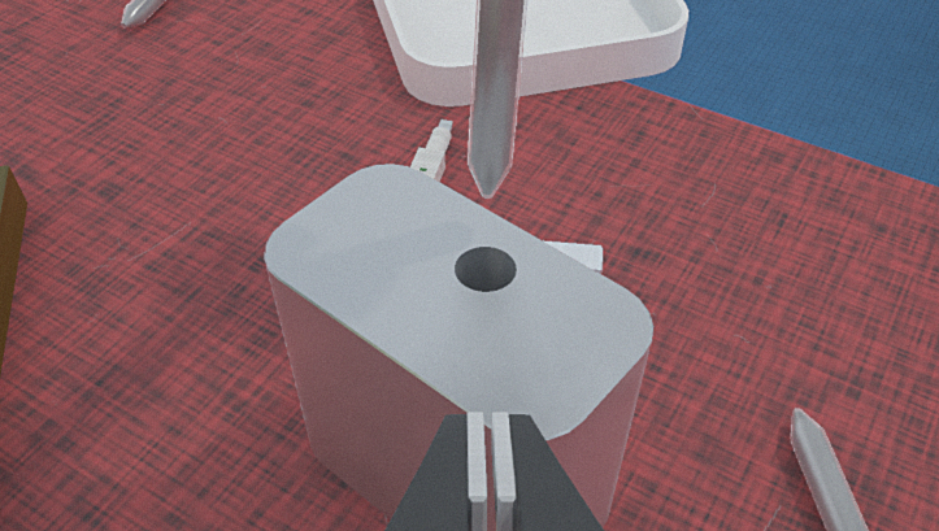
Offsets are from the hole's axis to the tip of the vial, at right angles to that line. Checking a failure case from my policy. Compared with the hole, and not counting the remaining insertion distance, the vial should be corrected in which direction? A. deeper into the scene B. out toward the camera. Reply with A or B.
B
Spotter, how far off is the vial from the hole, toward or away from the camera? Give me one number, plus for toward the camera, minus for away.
-12.3 mm
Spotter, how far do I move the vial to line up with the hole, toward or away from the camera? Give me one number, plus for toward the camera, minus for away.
+12.3 mm
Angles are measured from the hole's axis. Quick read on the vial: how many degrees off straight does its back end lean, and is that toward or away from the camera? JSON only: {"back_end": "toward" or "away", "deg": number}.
{"back_end": "away", "deg": 5}
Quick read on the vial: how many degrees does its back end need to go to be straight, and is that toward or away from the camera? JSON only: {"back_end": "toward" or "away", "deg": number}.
{"back_end": "toward", "deg": 5}
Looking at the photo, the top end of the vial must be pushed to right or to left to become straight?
left
